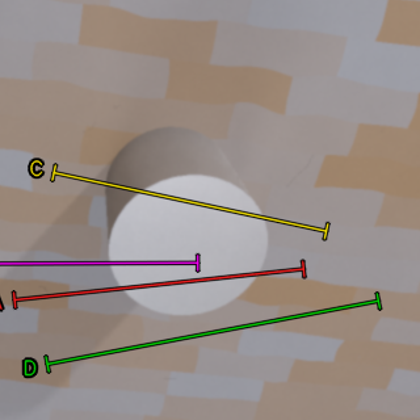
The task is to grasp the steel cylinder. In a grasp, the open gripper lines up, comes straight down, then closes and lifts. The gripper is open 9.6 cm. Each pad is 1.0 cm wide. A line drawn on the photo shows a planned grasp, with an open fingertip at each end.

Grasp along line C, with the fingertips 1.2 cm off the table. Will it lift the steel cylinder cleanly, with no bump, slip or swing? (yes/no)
yes
